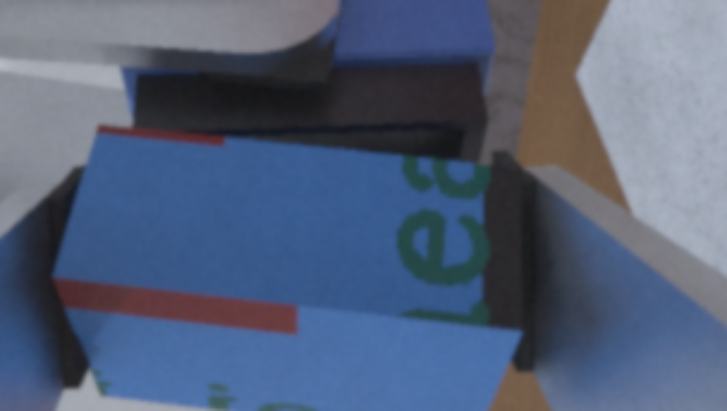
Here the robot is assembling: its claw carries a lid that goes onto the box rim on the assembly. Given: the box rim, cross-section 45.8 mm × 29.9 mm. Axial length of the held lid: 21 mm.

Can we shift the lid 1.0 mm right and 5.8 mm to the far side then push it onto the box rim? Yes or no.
No. Swing the lid's back end 9° right, pivoting on its leading end. Then make that move, and guide it straight on.

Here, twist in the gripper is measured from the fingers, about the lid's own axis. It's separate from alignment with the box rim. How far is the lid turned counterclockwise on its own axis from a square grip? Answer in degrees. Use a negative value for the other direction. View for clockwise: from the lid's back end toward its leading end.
-1

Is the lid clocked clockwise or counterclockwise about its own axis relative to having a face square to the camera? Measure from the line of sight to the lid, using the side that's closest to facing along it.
Counterclockwise

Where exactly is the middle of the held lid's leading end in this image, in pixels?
[304, 219]

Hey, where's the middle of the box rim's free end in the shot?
[310, 190]

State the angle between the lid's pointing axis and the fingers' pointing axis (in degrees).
43°

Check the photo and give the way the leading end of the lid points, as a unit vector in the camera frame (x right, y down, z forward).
[0.13, -0.80, 0.59]

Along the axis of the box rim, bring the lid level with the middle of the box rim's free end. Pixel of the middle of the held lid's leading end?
[302, 167]

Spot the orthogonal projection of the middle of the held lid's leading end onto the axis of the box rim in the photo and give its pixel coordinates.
[313, 241]
